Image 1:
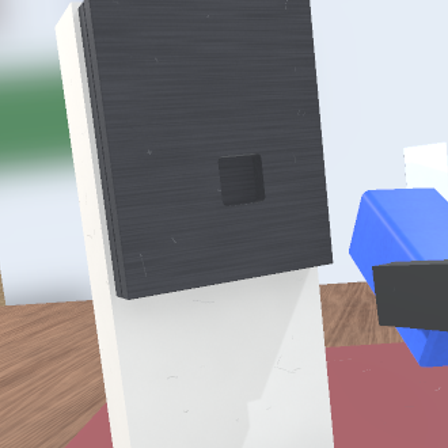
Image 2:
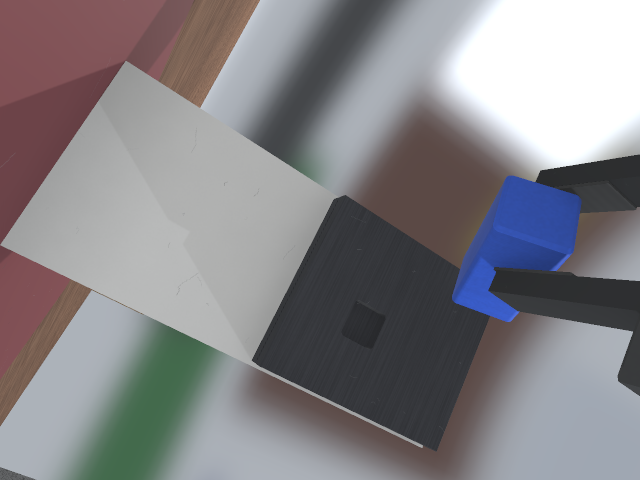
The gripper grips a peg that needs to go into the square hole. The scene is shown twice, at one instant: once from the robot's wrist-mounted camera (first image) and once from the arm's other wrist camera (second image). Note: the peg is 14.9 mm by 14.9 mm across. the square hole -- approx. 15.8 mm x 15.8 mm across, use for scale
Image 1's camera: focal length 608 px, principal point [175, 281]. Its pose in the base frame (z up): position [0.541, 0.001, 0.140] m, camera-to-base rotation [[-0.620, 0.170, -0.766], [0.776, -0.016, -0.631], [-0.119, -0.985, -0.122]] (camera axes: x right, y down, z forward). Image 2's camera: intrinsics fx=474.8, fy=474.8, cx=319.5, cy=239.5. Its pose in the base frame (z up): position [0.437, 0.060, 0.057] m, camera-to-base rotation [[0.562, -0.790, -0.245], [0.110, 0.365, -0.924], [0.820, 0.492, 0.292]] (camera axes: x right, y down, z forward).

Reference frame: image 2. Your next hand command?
Tilt the peg's rear end 25° toward the bottom of the picture and 25° away from the viewer, pivoting on its tip. Shift the peg 1.7 cm toward the bottom of the picture and 0.9 cm away from the viewer. Then slide it straight in.
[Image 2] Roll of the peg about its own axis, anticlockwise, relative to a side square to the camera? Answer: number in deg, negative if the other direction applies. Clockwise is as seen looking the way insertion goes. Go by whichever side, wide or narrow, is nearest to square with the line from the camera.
+16
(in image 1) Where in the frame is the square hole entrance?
[242, 179]
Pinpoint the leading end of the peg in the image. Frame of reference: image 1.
[389, 220]
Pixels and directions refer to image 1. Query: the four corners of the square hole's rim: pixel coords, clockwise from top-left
[217, 156], [260, 152], [265, 201], [222, 206]
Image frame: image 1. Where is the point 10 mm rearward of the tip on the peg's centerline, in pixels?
[411, 248]
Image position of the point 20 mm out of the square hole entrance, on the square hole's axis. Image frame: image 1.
[275, 173]
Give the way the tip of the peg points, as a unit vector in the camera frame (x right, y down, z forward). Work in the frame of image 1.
[-0.12, -0.59, 0.80]
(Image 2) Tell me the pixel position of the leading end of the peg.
[486, 288]
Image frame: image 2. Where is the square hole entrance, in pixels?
[364, 324]
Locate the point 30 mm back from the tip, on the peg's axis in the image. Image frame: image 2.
[532, 220]
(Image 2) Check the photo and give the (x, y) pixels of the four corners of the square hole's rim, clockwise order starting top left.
[356, 298], [387, 315], [371, 350], [340, 334]
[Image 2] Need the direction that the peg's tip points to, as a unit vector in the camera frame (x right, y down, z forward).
[-0.01, 0.53, 0.85]
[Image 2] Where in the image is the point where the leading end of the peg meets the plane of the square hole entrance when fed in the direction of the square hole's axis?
[350, 281]
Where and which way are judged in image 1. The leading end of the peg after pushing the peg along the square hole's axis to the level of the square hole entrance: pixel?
[211, 226]
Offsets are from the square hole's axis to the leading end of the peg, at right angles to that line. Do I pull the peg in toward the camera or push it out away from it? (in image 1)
Push it out away from the camera, 13 mm.
